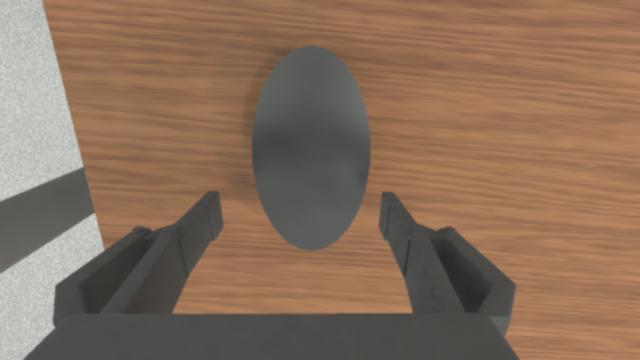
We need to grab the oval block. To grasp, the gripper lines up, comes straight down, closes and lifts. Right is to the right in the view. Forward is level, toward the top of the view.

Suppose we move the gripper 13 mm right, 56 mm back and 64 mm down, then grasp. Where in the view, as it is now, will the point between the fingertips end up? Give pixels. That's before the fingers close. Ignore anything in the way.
(319, 230)

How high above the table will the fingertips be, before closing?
13 mm

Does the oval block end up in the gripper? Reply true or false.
false
